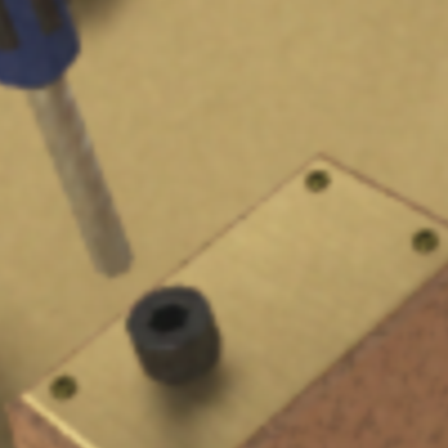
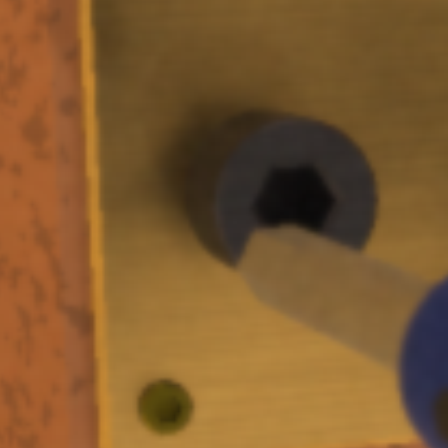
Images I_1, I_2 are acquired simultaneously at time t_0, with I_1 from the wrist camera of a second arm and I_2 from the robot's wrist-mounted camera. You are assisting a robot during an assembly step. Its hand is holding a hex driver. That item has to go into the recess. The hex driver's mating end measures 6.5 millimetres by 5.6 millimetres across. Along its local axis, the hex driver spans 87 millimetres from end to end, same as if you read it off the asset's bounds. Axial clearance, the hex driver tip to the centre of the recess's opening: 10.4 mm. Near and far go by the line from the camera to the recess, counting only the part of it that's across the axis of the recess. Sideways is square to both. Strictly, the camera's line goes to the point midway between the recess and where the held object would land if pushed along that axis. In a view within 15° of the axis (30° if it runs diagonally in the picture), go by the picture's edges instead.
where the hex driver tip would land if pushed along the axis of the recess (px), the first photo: [132, 310]

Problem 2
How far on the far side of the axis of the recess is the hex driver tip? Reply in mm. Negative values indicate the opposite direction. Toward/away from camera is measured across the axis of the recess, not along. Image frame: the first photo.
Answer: +3.9

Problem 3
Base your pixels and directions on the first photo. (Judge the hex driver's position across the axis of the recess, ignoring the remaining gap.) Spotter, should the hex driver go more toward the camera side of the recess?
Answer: Yes
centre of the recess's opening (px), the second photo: [298, 204]
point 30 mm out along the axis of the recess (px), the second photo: [441, 258]
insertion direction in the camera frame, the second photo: [-0.22, -0.05, 0.98]
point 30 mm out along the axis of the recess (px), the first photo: [118, 178]
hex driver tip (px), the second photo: [274, 263]
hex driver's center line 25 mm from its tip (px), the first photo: [70, 148]
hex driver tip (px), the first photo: [115, 266]

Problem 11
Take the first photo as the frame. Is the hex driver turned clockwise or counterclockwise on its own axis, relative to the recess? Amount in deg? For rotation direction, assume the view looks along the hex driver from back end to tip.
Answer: counterclockwise, 2 degrees
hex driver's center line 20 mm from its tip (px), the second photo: [368, 305]
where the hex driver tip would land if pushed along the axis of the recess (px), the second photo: [233, 244]
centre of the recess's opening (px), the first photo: [167, 315]
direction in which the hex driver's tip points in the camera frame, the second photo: [-0.22, -0.05, 0.98]
